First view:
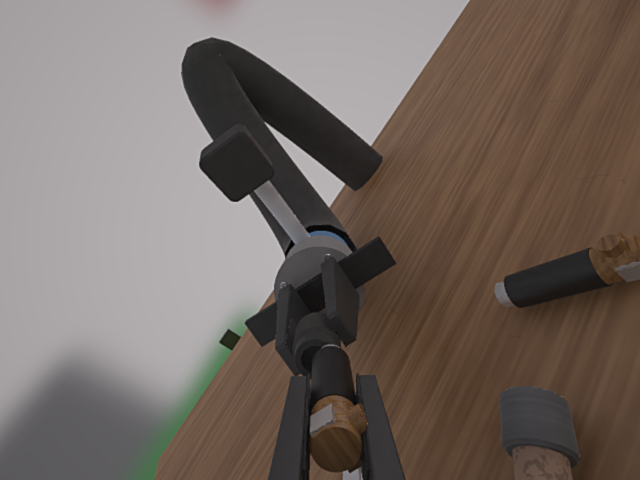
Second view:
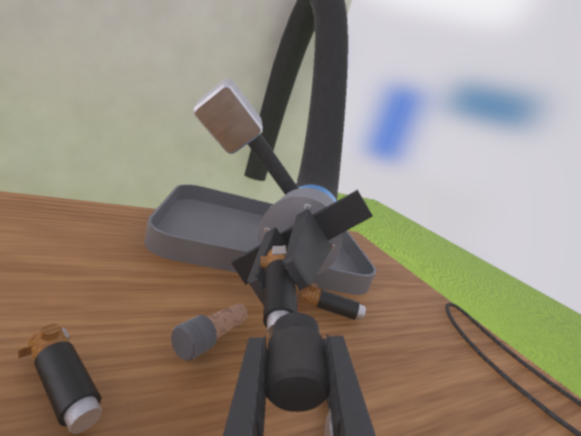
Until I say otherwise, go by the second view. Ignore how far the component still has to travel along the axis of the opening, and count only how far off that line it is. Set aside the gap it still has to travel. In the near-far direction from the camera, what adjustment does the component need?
Move it nearer the camera.
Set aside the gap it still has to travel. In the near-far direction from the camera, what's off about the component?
It's too far from the camera.
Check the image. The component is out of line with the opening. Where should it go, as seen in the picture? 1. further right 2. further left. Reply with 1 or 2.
1
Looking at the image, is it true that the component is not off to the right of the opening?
Yes
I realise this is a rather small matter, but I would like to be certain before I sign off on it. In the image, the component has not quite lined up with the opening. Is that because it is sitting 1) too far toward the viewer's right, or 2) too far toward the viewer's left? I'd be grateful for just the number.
2
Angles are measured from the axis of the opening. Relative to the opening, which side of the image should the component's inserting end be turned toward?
Left
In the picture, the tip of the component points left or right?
right
